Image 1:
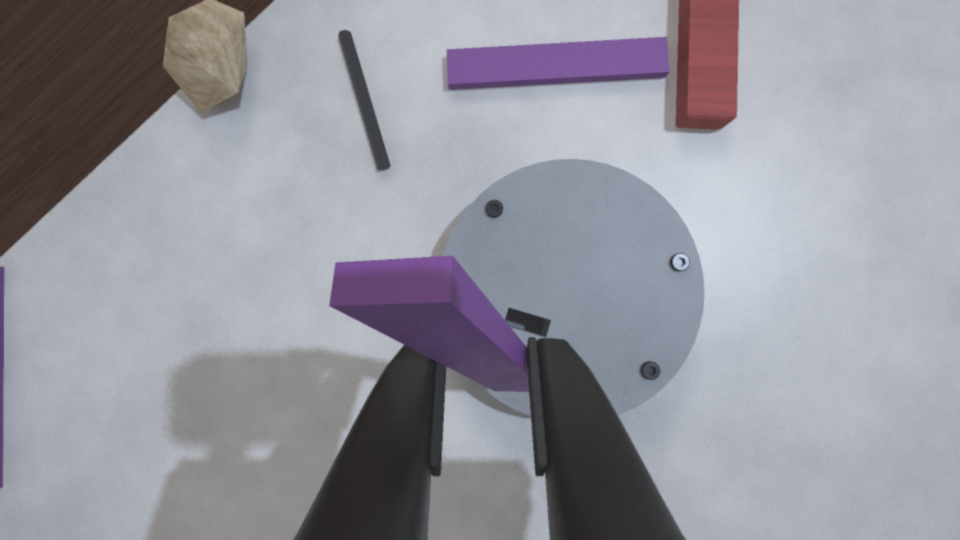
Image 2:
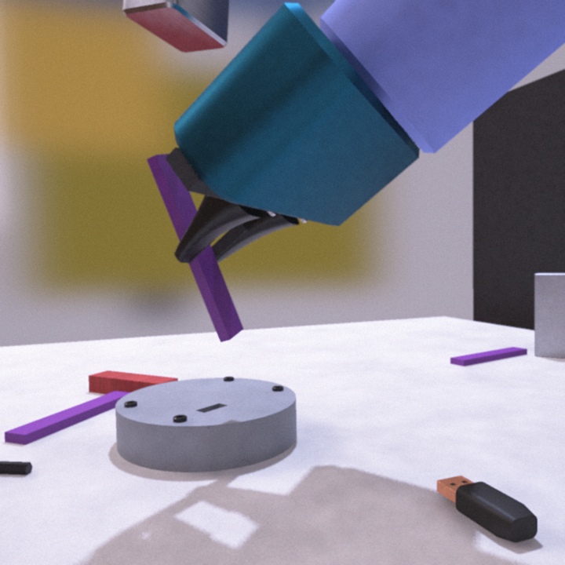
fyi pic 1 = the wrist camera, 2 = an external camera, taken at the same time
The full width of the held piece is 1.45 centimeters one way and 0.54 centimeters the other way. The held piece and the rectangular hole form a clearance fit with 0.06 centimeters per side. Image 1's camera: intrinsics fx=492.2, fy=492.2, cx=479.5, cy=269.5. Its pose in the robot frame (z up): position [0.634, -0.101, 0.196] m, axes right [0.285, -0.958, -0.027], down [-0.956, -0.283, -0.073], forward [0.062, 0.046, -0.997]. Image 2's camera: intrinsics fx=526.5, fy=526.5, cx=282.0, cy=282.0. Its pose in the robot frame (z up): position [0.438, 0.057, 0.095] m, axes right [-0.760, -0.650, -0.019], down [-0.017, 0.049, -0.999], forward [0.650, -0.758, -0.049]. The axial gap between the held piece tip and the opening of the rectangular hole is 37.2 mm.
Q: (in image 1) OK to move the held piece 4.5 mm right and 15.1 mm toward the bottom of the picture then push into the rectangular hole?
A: No. That move goes the wrong way. Swing the held piece's back end 13° right and 16° toward the bottom of the picture, pivoting on its tip. Turn it 17° clockwise, as seen from its back end. Shift the held piece 4.5 mm right and 15.1 mm toward the top of the picture. Then guide it straight in.

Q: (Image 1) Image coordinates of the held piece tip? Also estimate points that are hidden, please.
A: (520, 381)

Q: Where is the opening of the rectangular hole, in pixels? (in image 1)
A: (527, 322)

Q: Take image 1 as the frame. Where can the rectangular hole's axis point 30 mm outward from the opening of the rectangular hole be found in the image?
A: (534, 325)

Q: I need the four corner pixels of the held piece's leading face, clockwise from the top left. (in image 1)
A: (495, 372), (546, 372), (547, 392), (494, 391)

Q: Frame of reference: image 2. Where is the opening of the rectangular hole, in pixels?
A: (211, 407)

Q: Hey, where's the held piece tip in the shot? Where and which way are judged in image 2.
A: (232, 335)

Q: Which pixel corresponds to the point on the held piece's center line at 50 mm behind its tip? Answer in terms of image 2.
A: (192, 236)

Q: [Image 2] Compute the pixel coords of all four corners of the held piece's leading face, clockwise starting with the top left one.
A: (220, 342), (234, 331), (243, 329), (230, 340)

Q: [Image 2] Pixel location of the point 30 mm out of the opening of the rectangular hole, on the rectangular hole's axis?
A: (210, 347)

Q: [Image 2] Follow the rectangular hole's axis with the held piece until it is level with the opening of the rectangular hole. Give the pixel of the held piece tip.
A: (234, 413)

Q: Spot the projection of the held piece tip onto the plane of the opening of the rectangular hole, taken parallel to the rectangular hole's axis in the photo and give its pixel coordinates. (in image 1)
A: (514, 365)

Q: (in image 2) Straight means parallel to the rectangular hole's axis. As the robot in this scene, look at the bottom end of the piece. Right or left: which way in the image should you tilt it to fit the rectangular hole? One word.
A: left

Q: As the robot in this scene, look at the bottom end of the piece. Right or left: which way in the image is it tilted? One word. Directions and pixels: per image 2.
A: right
